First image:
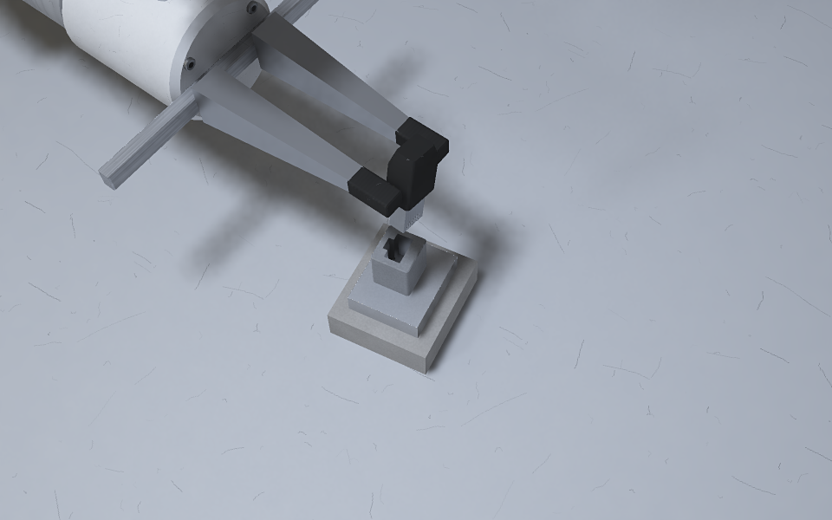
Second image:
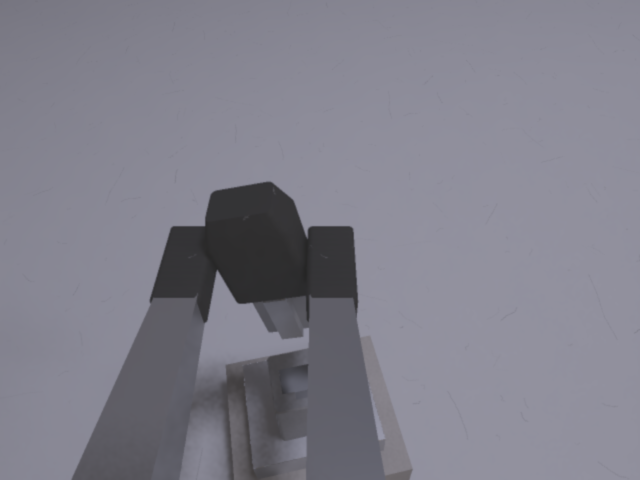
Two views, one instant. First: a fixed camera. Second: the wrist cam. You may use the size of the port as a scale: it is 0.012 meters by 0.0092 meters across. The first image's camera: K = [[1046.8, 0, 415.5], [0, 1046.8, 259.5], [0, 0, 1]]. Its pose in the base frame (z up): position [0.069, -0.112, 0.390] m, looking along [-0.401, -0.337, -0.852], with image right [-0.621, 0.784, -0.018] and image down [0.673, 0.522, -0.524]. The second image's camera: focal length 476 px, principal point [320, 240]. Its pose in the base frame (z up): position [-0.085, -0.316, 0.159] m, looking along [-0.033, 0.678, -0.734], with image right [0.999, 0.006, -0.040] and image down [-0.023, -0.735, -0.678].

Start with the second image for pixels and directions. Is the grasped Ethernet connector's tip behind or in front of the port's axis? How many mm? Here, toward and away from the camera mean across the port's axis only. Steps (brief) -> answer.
The second image: lower end at [293, 318], port at [302, 377]
The first image: lower end at [405, 220], port at [398, 248]
Let g be the gap along the axis, d the offset away from the second image's camera, and s the offset to the right in the second image
s ≈ -0.1 mm
In the second image it looks 13.5 mm out along the axis: 0.45 g + 0.89 d = 13.5
In the first image it looks 10.2 mm out along the axis: 0.53 g - 0.45 d - 0.71 s = 10.2
Solving: g = 22.4 mm, d = 3.9 mm
Final answer: Behind, 3.9 mm
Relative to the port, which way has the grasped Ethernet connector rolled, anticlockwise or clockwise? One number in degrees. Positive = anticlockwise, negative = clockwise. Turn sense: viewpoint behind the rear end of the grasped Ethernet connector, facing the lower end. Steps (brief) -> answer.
Across its lower end, its midline runs from [270, 321] to [318, 315]
Matched to the port, that would run from [270, 325] to [317, 311]
So it's rolled about 12° clockwise
Final answer: -12
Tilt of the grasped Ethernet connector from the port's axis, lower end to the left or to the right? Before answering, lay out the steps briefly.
Lower end at [293, 318]
30 mm back along its center line: [253, 231]
If it were straight, that would be at [281, 229]
The difference has a component of 27.6 px to the left
At about 5.32 px/mm, that's 27.6 / 5.32 = 5.2 mm
Its rear end leans asin(5.2 / 30) = 10° that way, so its lower end points to the right
Final answer: Right
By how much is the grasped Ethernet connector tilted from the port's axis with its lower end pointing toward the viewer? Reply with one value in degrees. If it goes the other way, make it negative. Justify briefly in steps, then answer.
Lower end at [293, 318]
30 mm back along its center line: [253, 231]
If it were straight, that would be at [281, 229]
The difference has a component of 3.4 px away from the viewer
At about 3.77 px/mm, that's 3.4 / 3.77 = 0.9 mm
Its rear end leans asin(0.9 / 30) = 2° that way, so its lower end points toward the viewer
Final answer: 2
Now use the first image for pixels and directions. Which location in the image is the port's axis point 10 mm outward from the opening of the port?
[397, 234]
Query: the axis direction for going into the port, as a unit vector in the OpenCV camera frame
[0.02, 0.52, 0.85]
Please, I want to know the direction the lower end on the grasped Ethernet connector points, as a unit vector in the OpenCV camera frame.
[-0.09, 0.63, 0.77]
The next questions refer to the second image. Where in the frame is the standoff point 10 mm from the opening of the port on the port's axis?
[300, 358]
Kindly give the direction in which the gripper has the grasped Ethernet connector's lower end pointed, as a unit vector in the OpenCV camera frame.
[0.21, 0.66, 0.72]
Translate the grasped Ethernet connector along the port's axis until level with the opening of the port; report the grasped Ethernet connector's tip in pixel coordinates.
[300, 364]
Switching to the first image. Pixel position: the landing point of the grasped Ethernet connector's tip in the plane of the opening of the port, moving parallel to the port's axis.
[407, 252]
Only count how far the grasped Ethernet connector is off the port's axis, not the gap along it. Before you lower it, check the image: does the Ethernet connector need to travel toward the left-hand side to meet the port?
Yes
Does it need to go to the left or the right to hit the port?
left
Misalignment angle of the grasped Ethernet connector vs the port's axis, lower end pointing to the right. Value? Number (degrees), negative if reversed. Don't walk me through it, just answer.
-7
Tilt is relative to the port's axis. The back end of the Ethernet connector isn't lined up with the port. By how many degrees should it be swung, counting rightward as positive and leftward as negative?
-7°
